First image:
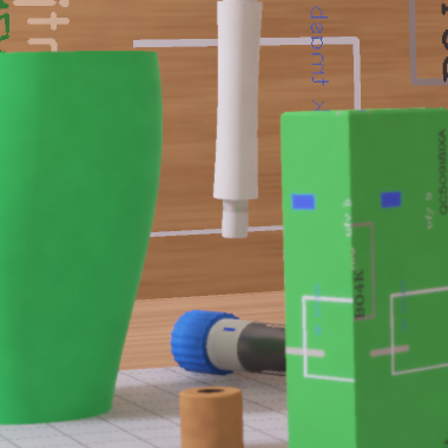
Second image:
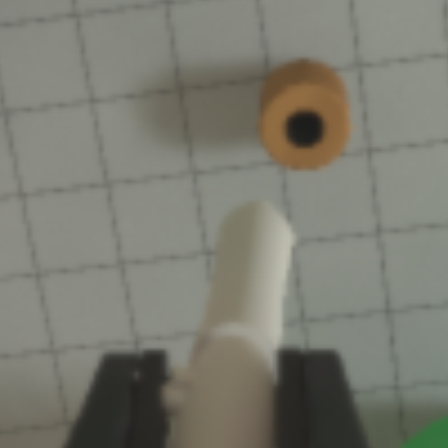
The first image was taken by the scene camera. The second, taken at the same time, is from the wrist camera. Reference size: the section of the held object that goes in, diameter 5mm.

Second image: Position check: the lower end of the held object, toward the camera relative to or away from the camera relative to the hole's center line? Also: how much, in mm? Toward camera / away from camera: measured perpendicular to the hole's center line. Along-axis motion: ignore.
Away, 1.2 mm

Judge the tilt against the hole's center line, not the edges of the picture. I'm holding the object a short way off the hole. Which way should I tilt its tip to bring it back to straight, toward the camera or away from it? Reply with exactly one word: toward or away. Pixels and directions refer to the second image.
toward

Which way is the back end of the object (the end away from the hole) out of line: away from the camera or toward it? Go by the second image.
Toward it

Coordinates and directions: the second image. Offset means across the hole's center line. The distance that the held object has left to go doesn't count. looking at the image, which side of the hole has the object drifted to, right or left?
left

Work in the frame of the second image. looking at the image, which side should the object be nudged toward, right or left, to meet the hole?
right

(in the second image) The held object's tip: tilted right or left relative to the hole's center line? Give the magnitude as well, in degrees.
Right, 1.9 degrees

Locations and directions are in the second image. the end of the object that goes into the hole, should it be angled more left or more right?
left
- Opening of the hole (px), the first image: (210, 390)
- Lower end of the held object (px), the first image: (234, 236)
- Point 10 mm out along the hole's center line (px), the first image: (209, 339)
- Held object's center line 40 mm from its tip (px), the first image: (239, 30)
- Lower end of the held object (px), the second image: (257, 219)
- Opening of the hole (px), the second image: (304, 128)
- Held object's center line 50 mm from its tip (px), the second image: (231, 385)
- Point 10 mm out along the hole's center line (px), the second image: (305, 154)
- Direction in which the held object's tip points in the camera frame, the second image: [0.08, -0.32, 0.94]
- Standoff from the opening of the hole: 29.8 mm
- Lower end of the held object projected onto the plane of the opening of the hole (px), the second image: (261, 137)
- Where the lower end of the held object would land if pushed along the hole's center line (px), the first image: (238, 388)

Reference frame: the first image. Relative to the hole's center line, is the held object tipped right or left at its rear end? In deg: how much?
Right, 2.6 degrees

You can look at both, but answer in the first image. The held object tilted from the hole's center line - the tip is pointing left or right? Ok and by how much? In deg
Left, 2.6 degrees
